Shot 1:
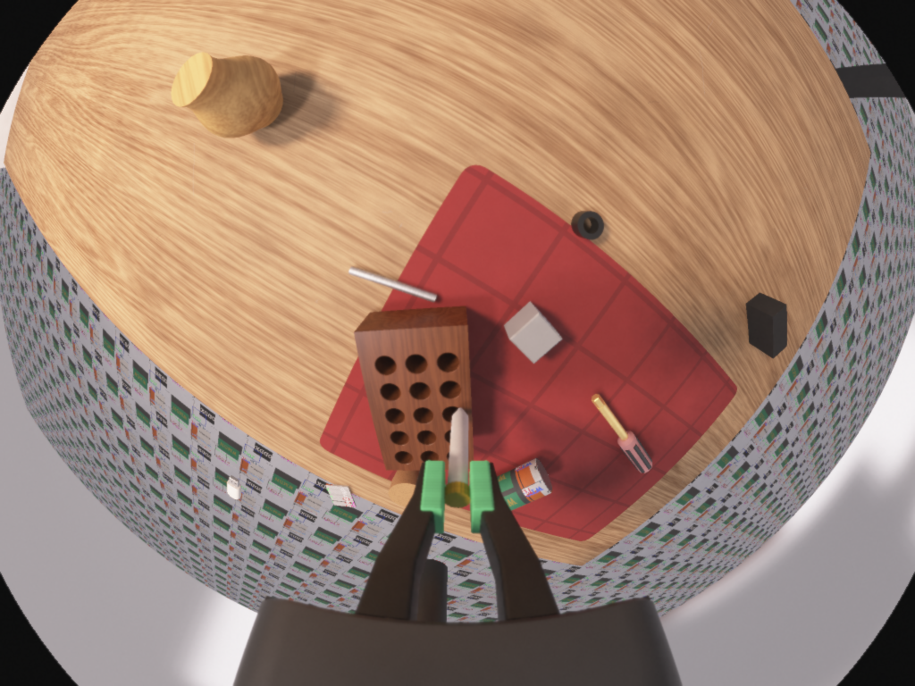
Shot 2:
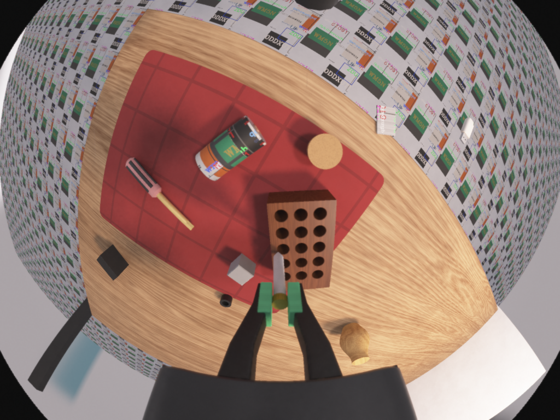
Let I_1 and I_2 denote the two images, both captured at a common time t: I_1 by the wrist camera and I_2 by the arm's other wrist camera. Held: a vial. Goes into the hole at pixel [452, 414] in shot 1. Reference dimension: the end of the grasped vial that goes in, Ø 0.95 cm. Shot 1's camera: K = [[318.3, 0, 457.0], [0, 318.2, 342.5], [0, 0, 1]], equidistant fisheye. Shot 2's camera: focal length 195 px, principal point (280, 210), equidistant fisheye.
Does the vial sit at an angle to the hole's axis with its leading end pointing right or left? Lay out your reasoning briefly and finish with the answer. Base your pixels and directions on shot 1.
Leading end at (460, 409)
50 mm back along its center line: (458, 469)
If it were straight, that would be at (461, 468)
The difference has a component of 3.0 px left
At about 2.09 px/mm, that's 3.0 / 2.09 = 1.4 mm
Its tail end leans asin(1.4 / 50) = 2° that way, so its leading end points right
=> Right

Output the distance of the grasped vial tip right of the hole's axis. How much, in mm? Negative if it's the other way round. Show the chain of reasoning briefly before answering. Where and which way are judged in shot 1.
Leading end at (460, 409), hole at (452, 414)
Gap along the axis ≈ 0.2 mm
Pushed straight in, it lands at (460, 409)
Its miss has a component of 8.1 px right
Scale that way ≈ 1.64 px/mm
Offset = 8.1 / 1.64 = 4.9 mm
=> 4.9

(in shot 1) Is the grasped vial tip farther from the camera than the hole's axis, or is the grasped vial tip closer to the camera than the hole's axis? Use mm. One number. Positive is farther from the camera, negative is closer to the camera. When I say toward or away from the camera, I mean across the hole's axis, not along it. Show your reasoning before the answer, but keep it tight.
Shot 1: leading end at (460, 409), hole at (452, 414)
Shot 2: leading end at (278, 253), hole at (283, 249)
Let g be the gap along the axis, d the offset away from shot 1's camera, and s the offset to the right in shot 1
s ≈ 4.9 mm
In shot 1 it looks -3.5 mm out along the axis: 0.59 g + 0.81 d - 0.02 s = -3.5
In shot 2 it looks 3.6 mm out along the axis: 0.54 g - 0.84 d - 0.03 s = 3.6
Solving: g = 0.2 mm, d = -4.3 mm
=> -4.3

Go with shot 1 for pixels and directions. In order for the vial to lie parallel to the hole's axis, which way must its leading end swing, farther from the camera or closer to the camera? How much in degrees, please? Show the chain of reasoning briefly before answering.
If it were straight, the vial would be seen about 35° from end-on
It's seen about 36° from end-on
Its tail end leans 36 - 35 = 1° farther from the camera, so its leading end points closer to the camera
=> Farther, 1°
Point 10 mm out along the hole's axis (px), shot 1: (452, 424)
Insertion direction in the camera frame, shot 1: [0.00, -0.40, 0.92]
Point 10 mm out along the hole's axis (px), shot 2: (283, 255)
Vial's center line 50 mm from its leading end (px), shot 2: (279, 287)
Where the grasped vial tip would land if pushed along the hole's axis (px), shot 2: (278, 253)

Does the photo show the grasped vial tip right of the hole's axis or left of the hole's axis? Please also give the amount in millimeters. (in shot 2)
Left, 5.0 mm
